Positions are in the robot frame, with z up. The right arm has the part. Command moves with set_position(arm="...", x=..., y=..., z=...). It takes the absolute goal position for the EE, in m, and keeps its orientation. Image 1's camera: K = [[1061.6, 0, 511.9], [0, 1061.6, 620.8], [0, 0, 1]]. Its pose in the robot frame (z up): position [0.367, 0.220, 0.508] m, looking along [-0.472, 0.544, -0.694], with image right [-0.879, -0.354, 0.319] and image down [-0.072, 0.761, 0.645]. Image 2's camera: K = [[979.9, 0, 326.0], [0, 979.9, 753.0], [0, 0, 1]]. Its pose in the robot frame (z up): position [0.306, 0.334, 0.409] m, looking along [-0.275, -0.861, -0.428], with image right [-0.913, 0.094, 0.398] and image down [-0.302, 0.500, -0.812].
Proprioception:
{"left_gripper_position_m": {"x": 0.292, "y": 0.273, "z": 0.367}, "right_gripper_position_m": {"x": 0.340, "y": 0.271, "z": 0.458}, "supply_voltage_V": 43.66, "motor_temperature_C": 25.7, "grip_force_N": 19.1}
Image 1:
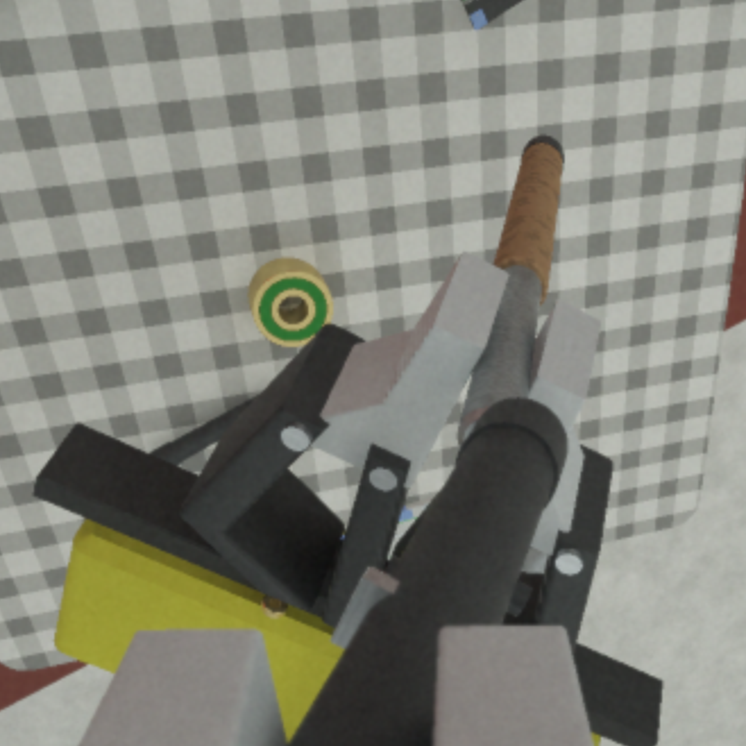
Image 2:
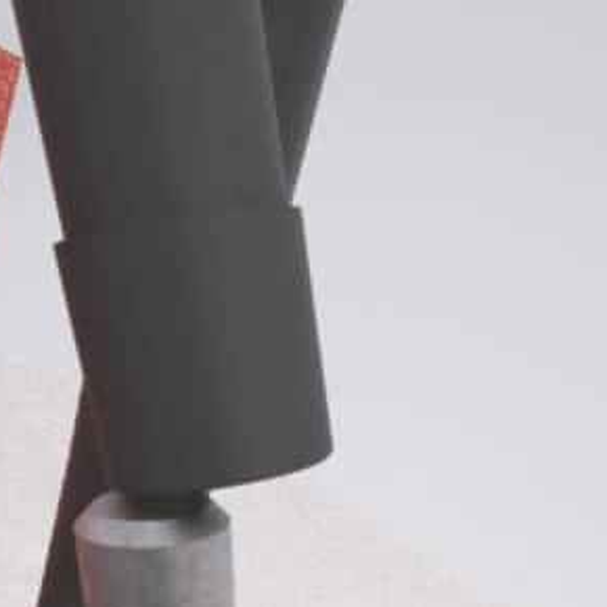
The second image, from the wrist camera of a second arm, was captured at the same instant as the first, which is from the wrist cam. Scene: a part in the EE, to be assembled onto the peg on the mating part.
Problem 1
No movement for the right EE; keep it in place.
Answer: set_position(arm="right", x=0.340, y=0.271, z=0.458)

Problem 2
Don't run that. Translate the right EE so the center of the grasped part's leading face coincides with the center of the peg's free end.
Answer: set_position(arm="right", x=0.343, y=0.273, z=0.455)

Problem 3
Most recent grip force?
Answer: 19.1 N
